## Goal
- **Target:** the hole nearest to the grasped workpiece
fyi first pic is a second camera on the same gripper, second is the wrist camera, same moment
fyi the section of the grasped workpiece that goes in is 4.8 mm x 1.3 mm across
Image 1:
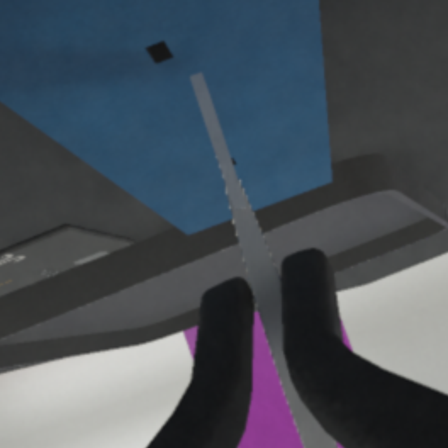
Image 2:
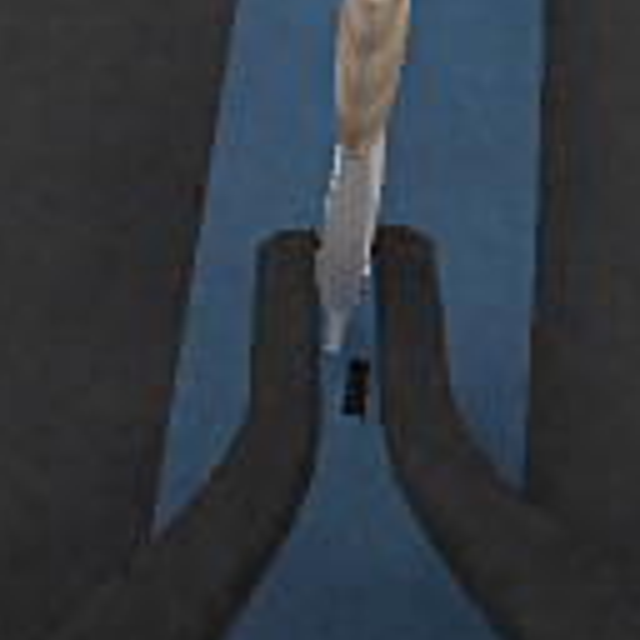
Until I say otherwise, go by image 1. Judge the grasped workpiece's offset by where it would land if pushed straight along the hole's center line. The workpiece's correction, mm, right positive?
-2.6 mm
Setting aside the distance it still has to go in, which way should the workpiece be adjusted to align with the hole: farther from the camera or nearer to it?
Nearer
